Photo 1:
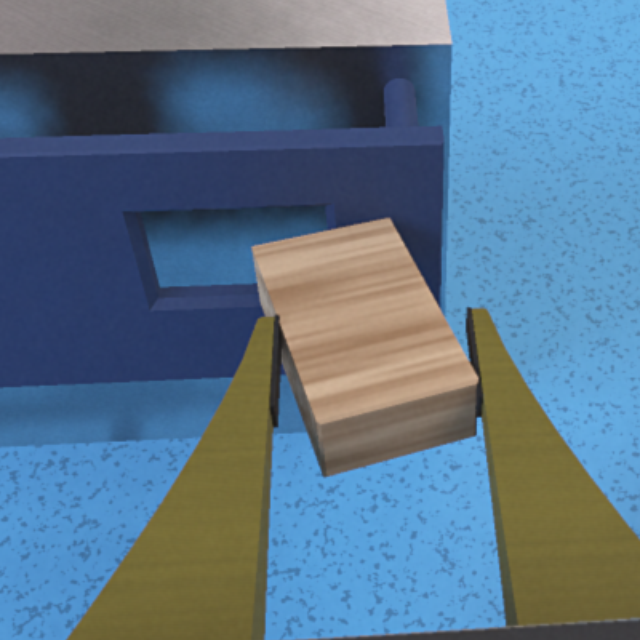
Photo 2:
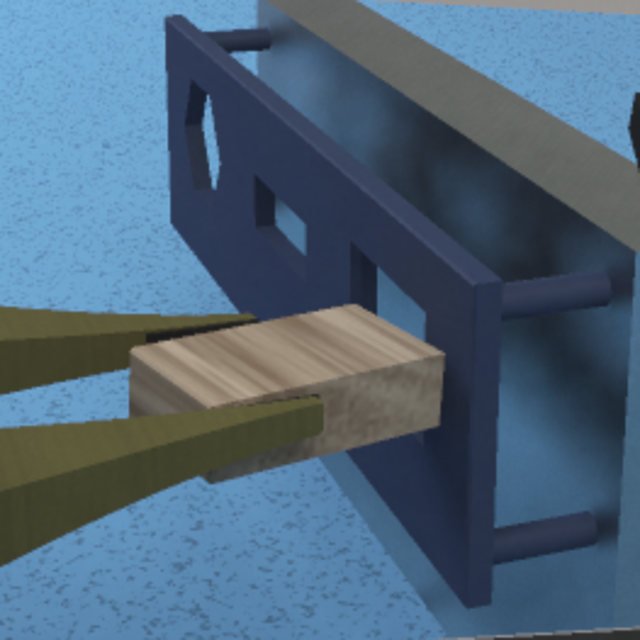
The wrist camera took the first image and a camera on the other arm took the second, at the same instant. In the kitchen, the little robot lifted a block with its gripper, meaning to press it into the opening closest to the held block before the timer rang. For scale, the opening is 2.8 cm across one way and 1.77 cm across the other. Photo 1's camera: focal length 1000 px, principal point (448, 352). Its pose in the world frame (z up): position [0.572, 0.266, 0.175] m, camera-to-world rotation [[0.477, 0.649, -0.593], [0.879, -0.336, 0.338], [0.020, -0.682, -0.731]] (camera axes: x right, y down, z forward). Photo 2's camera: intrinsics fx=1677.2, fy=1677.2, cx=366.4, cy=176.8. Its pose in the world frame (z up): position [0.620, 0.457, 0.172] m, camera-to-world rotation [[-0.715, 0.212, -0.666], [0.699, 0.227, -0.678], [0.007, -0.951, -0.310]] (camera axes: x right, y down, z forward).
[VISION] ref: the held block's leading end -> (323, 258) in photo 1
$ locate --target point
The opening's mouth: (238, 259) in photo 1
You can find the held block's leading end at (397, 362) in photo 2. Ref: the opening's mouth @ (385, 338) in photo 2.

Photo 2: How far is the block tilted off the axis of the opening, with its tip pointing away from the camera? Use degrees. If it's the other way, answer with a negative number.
16

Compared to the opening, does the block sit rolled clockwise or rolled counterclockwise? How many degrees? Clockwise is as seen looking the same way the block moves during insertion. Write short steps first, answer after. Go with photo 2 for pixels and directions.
Across its tip, its midline runs from (395, 394) to (400, 330)
Matched to the opening, that would run from (395, 394) to (400, 330)
So it's rolled about 0°
So: 0°

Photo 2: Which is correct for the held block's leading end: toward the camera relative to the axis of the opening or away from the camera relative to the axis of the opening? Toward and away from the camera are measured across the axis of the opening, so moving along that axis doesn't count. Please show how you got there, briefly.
Photo 2: tip at (397, 362), opening at (385, 338)
Photo 1: tip at (323, 258), opening at (238, 259)
Let g be the gap along the axis, d the offset away from photo 2's camera, and s the offset downward in photo 2
s ≈ 3.7 mm
In photo 2 it looks -1.3 mm out along the axis: 0.94 g + 0.33 d = -1.3
In photo 1 it looks 12.6 mm across the axis (right is positive): -0.8 d + 0.6 s = 12.6
Solving: g = 3.2 mm, d = -13.0 mm
So: toward

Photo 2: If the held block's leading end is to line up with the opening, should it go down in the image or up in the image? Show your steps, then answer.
Tip at (397, 362), opening at (385, 338)
Gap along the axis ≈ 3.2 mm
Pushed straight in, it lands at (418, 359)
Its miss has a component of 25.3 px down in the image
Scale that way ≈ 6.9 px/mm
Offset = 25.3 / 6.9 = 3.7 mm
So: up

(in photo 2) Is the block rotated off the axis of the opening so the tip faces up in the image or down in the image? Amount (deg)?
up, 3°

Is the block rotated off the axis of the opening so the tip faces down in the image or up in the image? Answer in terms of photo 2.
up
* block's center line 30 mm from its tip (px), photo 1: (383, 391)
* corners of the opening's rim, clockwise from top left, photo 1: (133, 217), (325, 211), (332, 297), (157, 304)
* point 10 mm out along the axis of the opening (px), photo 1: (233, 304)
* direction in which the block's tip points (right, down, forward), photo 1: [-0.35, -0.65, 0.68]
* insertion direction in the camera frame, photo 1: [-0.08, -0.73, 0.68]
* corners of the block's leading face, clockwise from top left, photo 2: (358, 306), (445, 354), (439, 421), (354, 369)
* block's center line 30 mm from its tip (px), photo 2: (216, 403)
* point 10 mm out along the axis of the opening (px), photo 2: (321, 347)
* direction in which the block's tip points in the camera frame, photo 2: [0.81, -0.12, 0.58]
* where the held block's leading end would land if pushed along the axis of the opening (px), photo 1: (323, 245)
